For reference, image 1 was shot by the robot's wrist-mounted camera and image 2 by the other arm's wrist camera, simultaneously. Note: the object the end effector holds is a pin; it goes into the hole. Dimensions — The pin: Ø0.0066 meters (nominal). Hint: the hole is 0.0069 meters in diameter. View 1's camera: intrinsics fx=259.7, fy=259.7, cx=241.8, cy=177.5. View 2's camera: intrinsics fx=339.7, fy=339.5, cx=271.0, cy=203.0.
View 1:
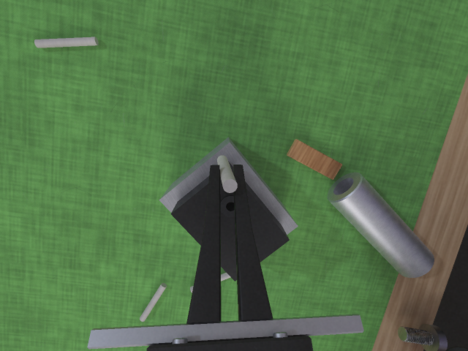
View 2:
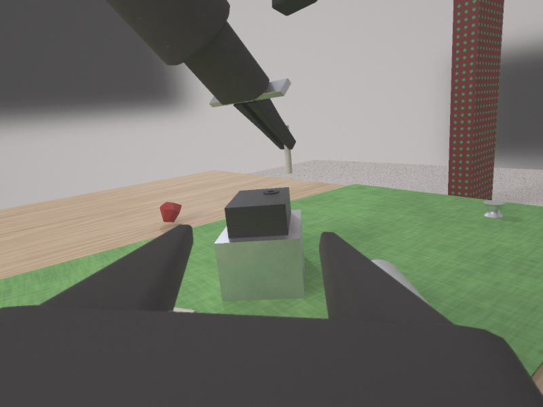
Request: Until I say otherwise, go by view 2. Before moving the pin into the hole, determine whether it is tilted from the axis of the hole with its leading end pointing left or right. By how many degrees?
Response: 0.2° left
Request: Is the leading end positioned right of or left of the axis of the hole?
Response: right
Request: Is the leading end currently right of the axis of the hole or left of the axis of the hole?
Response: right
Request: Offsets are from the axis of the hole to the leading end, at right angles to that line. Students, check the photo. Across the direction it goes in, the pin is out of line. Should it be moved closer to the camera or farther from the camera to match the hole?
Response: Closer
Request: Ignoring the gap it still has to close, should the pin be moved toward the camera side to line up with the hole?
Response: Yes
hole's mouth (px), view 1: (230, 206)
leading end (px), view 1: (222, 160)
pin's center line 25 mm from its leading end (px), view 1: (225, 171)
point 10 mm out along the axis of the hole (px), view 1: (231, 211)
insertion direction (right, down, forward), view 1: [-0.07, -0.23, 0.97]
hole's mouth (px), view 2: (271, 191)
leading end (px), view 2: (289, 173)
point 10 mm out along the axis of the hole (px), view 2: (270, 181)
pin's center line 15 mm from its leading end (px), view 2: (288, 159)
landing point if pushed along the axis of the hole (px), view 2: (290, 184)
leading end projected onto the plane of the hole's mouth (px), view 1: (222, 157)
